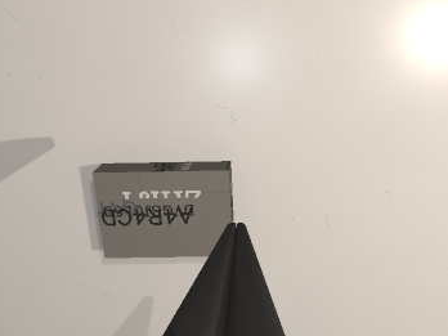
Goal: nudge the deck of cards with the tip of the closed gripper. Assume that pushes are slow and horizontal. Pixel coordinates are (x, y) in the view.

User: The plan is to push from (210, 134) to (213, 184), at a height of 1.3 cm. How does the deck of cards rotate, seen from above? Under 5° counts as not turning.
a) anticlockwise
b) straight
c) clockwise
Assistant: c
